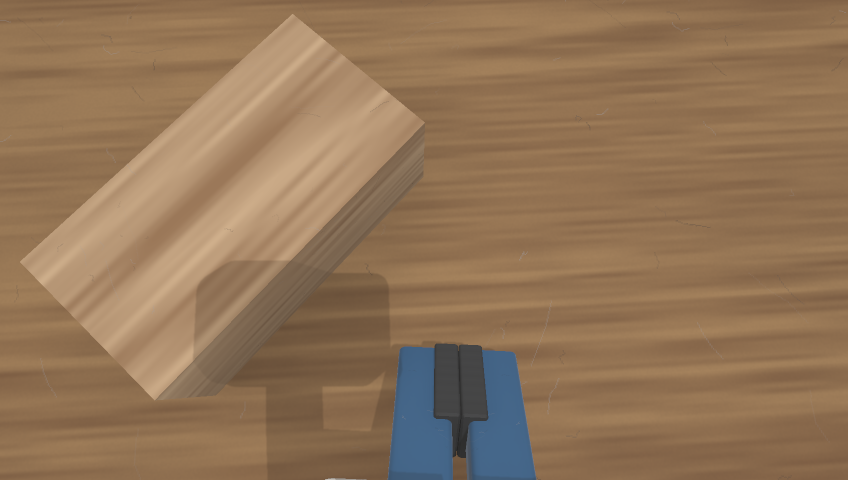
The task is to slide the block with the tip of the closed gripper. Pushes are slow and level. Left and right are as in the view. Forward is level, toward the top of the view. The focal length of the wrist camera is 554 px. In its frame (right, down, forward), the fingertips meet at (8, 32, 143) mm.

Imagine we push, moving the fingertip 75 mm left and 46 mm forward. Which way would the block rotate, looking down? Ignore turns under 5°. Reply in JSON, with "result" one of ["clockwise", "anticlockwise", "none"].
{"result": "clockwise"}
